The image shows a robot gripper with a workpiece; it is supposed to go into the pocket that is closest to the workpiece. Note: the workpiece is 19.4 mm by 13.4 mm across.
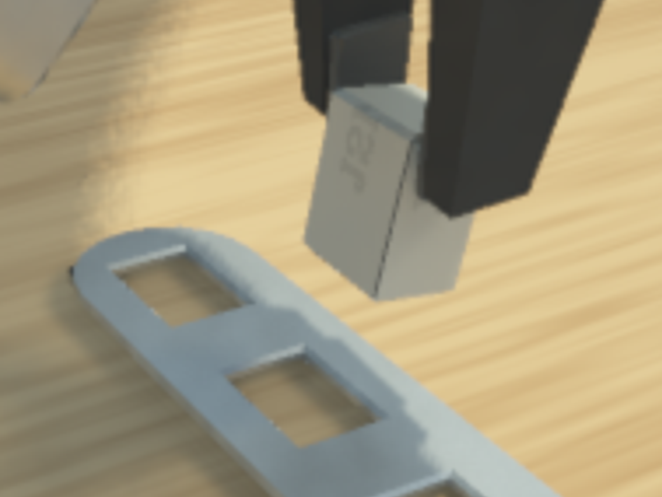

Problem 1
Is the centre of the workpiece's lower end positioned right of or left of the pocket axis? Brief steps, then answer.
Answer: Bottom at (375, 271), pocket at (301, 393)
Gap along the axis ≈ 18.4 mm
Pushed straight in, it lands at (357, 377)
Its miss has a component of 52.7 px right
Scale that way ≈ 6.64 px/mm
Offset = 52.7 / 6.64 = 7.9 mm
=> right

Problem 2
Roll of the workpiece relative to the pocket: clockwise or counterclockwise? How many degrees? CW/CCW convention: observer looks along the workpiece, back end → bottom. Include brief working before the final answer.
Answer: Across its bottom, its midline runs from (342, 275) to (407, 267)
Matched to the pocket, that would run from (343, 277) to (406, 266)
So it's rolled about 4° clockwise
=> clockwise, 4°

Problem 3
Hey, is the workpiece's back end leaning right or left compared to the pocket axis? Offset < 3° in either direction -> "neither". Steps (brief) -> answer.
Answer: Bottom at (375, 271)
20 mm back along its center line: (406, 137)
If it were straight, that would be at (397, 141)
The difference has a component of 9.4 px right
At about 7.52 px/mm, that's 9.4 / 7.52 = 1.3 mm
Its back end leans asin(1.3 / 20) = 4° that way, so its bottom points left
=> right

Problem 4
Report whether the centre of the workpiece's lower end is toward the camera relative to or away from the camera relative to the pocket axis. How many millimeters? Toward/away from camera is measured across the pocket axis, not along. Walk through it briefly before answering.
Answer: Bottom at (375, 271), pocket at (301, 393)
Gap along the axis ≈ 18.4 mm
Pushed straight in, it lands at (357, 377)
Its miss has a component of 23.3 px away from the camera
Scale that way ≈ 3.7 px/mm
Offset = 23.3 / 3.7 = 6.3 mm
=> away, 6.3 mm

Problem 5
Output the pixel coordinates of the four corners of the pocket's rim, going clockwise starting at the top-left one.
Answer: (223, 372), (303, 347), (383, 415), (300, 444)

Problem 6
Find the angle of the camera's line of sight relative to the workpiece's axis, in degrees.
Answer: 66°

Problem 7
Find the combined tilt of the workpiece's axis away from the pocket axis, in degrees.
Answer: 7°
